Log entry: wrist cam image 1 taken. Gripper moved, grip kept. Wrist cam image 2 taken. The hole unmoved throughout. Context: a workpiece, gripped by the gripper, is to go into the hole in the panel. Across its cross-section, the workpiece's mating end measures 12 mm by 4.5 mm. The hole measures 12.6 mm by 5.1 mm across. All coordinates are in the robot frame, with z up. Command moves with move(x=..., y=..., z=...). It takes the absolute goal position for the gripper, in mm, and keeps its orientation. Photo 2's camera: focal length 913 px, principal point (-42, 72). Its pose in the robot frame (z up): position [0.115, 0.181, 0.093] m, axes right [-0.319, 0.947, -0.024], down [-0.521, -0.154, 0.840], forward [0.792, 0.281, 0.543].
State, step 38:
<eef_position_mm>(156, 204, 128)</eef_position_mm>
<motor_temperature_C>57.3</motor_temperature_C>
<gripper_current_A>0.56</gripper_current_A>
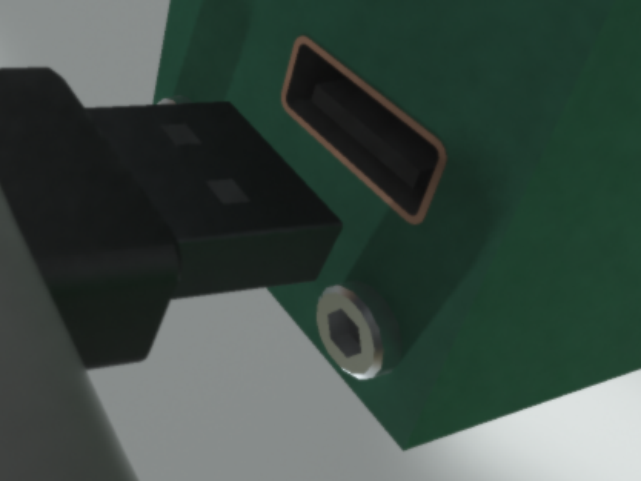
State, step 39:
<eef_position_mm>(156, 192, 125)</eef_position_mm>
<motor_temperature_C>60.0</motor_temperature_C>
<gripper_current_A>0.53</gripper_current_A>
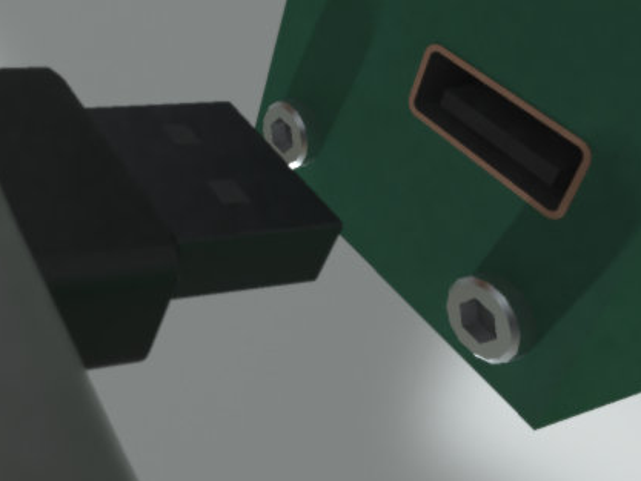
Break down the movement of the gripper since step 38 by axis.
(0, -12, -3)
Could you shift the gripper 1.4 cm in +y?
move(x=156, y=206, z=125)
